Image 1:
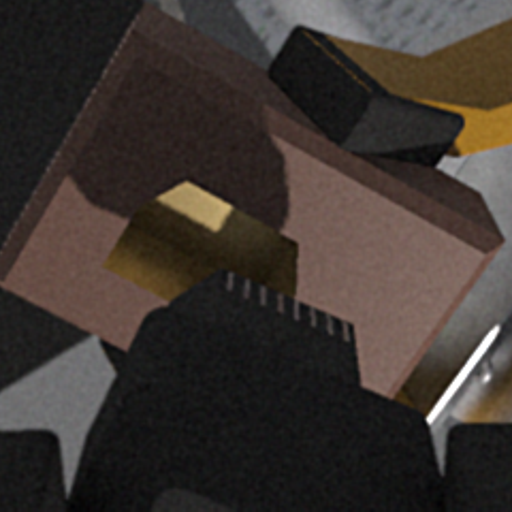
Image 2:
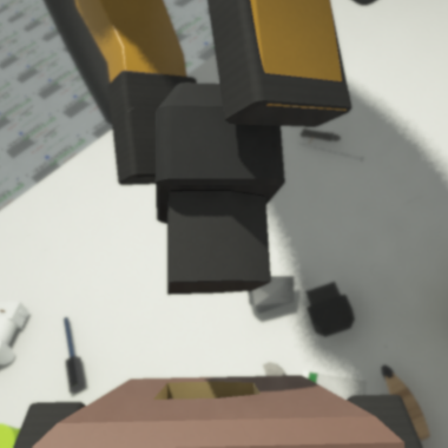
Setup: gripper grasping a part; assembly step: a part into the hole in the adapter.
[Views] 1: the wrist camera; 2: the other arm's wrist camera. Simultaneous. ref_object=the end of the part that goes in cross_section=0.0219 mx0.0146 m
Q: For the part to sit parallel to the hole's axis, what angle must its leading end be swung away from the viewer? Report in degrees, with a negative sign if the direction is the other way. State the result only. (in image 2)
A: 1
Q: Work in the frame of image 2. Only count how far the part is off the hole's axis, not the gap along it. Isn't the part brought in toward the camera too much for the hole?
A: Yes
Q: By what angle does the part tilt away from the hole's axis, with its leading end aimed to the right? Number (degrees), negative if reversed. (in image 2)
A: 1
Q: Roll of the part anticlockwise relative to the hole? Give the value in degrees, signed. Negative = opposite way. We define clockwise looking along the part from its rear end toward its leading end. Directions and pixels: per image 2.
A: 6
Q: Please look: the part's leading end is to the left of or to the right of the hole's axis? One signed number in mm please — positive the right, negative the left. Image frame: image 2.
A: 1.1
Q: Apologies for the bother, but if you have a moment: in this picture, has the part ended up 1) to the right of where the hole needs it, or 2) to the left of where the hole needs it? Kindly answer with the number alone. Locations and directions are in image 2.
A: 1
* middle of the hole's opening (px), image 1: [211, 261]
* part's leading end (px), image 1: [258, 349]
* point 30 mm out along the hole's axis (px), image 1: [194, 427]
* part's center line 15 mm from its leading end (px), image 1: [255, 448]
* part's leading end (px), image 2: [215, 288]
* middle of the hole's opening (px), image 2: [209, 388]
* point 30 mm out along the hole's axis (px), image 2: [207, 202]
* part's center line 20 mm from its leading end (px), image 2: [211, 165]
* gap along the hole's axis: 14.9 mm
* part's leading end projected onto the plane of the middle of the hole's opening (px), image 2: [216, 393]
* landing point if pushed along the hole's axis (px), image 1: [259, 277]
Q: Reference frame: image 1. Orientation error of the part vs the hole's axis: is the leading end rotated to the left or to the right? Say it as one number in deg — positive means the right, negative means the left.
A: 1
